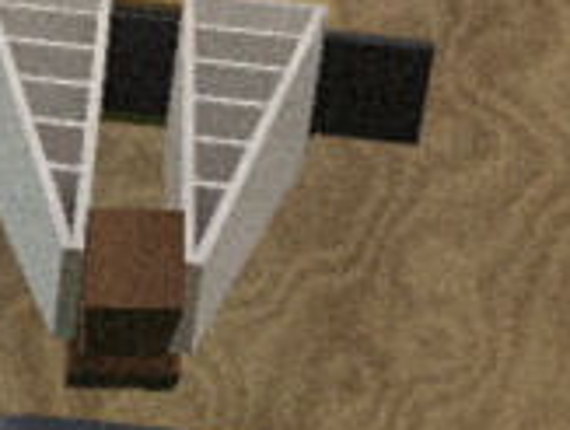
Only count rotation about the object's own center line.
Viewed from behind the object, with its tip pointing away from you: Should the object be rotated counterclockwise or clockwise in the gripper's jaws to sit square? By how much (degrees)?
Counterclockwise, 6°
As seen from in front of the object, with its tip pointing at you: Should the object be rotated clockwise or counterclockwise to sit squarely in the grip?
Clockwise
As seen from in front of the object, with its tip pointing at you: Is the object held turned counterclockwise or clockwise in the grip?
Counterclockwise
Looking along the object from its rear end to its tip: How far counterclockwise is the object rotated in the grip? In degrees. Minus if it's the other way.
-6
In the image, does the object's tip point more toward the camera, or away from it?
Toward
